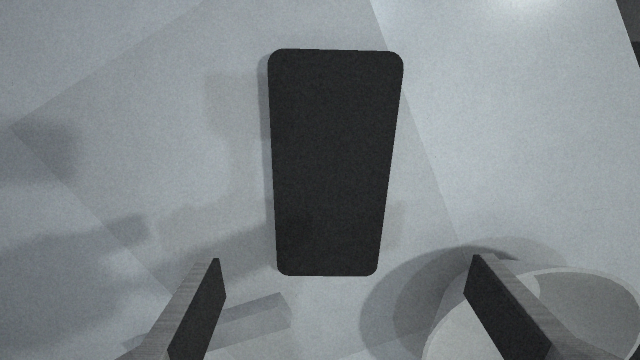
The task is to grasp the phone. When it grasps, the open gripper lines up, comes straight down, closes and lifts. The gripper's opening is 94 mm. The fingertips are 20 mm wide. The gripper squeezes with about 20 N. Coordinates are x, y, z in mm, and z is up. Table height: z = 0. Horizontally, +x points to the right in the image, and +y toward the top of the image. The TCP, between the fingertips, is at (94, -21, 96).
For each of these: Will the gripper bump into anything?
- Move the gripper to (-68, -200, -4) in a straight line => Yes.
